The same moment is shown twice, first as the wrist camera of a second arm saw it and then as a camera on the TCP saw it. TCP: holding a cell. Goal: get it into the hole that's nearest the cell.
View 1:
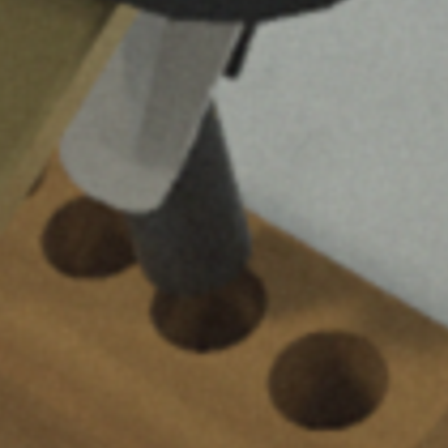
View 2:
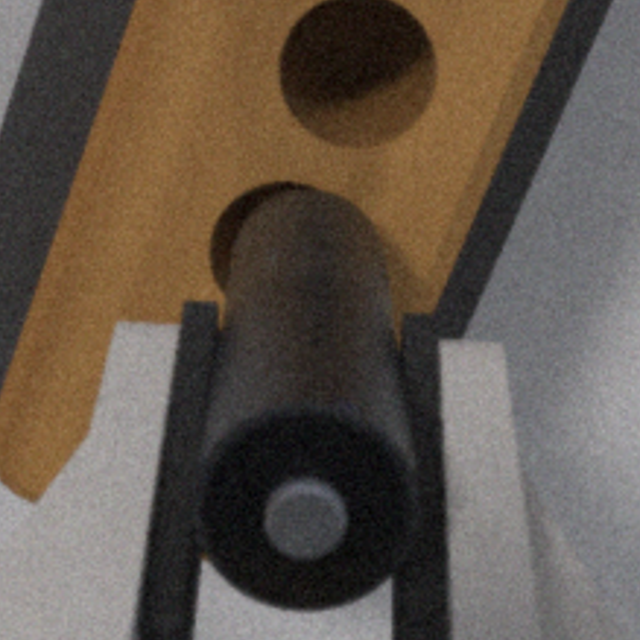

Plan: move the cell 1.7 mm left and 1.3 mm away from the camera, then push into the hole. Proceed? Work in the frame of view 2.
No. Swing the cell's tail end 4.3° away from the camera, pivoting on its tip. Then make that move, and guide it straight in.
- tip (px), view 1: [196, 254]
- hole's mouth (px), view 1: [208, 304]
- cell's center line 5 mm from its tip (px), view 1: [185, 217]
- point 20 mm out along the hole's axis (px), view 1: [180, 162]
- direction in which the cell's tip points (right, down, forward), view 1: [0.14, 0.70, 0.70]
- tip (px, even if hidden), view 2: [308, 262]
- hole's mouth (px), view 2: [285, 254]
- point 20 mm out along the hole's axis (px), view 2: [277, 361]
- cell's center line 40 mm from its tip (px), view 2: [306, 480]
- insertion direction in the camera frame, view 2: [0.01, -0.37, 0.93]
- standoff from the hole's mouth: 5.0 mm
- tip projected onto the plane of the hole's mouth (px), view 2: [309, 239]
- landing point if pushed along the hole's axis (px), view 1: [203, 287]

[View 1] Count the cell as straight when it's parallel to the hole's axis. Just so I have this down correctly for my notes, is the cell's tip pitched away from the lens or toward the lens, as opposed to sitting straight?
Toward

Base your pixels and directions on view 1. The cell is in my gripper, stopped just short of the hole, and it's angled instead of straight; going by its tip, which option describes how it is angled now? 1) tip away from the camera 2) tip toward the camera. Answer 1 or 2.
2
